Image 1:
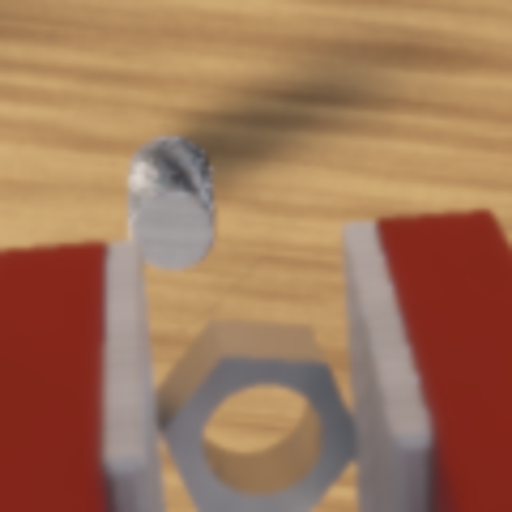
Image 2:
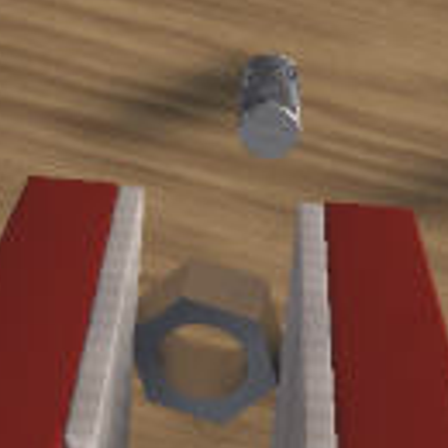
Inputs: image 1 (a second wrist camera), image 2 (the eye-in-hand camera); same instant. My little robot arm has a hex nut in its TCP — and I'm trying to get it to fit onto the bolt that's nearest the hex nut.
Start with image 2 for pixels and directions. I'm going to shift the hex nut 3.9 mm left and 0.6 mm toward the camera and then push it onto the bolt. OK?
No. That move goes the wrong way. Swing the hex nut's rear end 6 deg right, pivoting on its leading end. Move the hex nut 3.9 mm right and 0.6 mm toward the camera. Then slide it straight on.
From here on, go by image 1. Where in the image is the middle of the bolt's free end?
(172, 232)
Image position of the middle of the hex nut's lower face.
(249, 399)
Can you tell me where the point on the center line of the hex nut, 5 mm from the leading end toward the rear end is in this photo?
(262, 440)
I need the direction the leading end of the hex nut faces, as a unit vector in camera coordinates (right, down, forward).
[-0.12, -0.34, 0.93]
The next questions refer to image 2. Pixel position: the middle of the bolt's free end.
(269, 132)
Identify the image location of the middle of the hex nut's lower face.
(213, 316)
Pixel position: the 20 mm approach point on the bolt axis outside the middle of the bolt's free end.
(266, 259)
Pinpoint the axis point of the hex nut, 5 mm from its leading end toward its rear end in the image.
(202, 361)
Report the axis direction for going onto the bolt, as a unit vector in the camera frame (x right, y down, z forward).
[0.04, -0.37, 0.93]
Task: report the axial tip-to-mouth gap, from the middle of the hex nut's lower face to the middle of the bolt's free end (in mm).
26.7
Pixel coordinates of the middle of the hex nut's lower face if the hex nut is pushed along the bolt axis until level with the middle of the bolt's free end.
(227, 135)
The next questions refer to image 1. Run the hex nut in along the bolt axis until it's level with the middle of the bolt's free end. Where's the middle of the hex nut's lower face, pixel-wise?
(228, 217)
